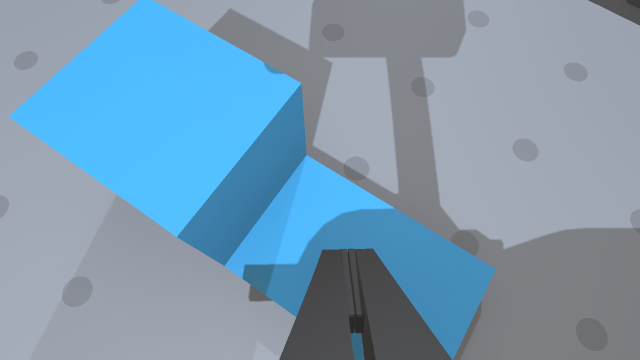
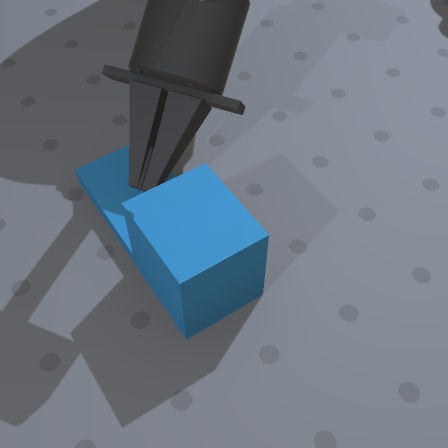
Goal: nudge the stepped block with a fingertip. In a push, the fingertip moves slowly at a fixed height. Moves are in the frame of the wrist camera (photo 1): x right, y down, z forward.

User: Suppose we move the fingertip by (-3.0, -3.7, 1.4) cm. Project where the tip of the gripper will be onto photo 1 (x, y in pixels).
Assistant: (264, 150)

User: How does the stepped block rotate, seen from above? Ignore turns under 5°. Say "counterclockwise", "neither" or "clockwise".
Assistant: counterclockwise
